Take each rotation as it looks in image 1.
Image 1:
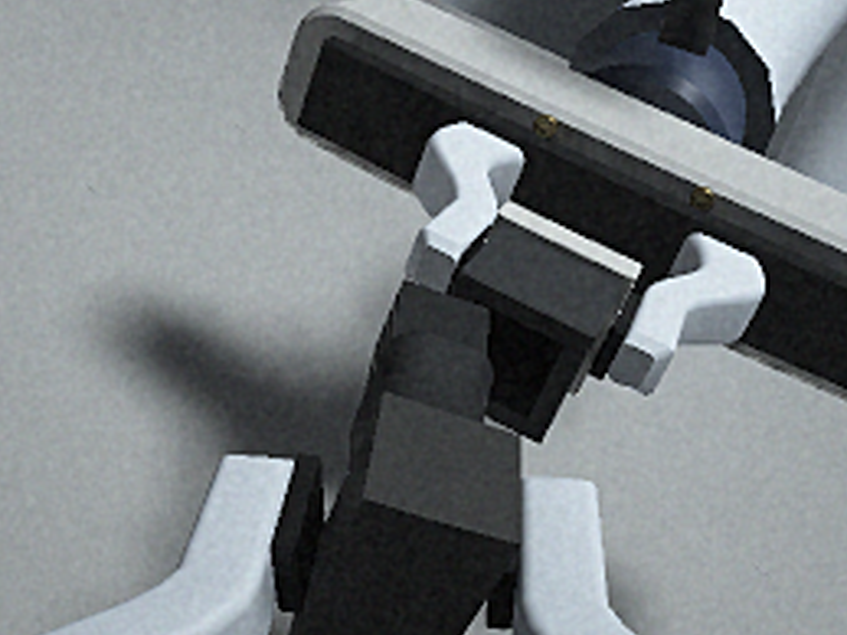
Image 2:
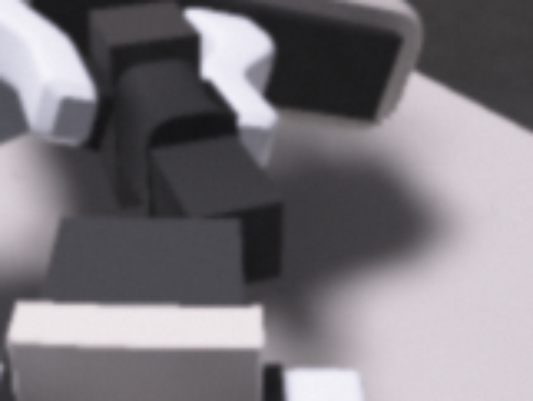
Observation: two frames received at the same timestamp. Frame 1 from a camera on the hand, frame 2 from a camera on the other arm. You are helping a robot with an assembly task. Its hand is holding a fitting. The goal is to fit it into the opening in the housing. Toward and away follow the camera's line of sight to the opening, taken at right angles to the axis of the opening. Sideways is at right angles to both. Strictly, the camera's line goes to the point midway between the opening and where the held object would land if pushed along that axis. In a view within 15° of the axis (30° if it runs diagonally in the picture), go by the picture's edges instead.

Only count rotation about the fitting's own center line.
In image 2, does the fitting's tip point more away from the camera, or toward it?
toward
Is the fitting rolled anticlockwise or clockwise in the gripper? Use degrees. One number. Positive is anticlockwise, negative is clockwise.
-19
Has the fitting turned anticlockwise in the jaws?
no
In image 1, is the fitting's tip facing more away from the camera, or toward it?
away
